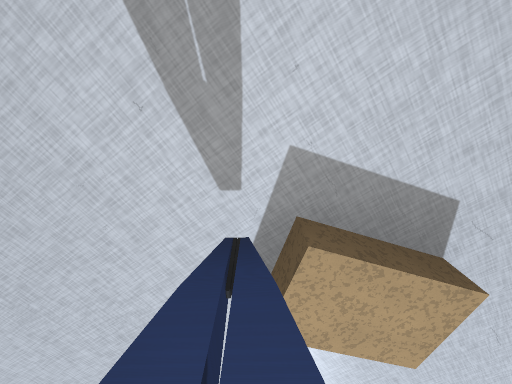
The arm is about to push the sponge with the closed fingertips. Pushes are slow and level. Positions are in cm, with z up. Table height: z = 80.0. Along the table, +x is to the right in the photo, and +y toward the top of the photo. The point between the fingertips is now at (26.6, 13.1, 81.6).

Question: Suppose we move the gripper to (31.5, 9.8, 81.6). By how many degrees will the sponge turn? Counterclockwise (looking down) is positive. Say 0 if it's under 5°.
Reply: 0

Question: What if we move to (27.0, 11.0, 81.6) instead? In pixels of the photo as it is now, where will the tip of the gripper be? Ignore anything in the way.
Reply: (247, 272)

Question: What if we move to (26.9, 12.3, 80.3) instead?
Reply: (244, 239)

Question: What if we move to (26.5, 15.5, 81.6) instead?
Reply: (235, 197)
